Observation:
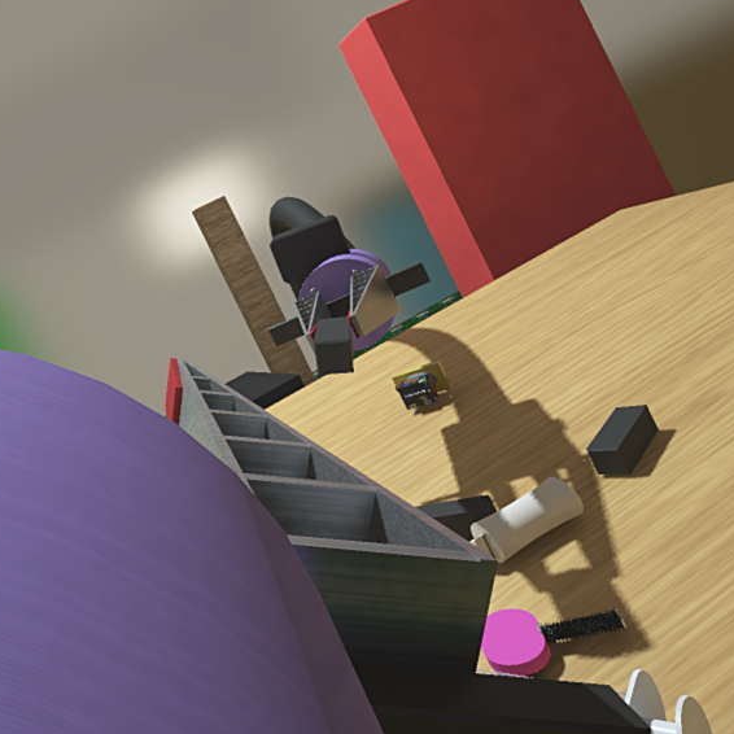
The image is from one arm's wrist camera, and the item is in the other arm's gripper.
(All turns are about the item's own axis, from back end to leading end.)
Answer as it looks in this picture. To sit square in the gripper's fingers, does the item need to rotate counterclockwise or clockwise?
Counterclockwise
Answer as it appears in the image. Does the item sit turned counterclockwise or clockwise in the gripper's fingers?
Clockwise
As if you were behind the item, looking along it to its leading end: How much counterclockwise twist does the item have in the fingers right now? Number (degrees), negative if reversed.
18
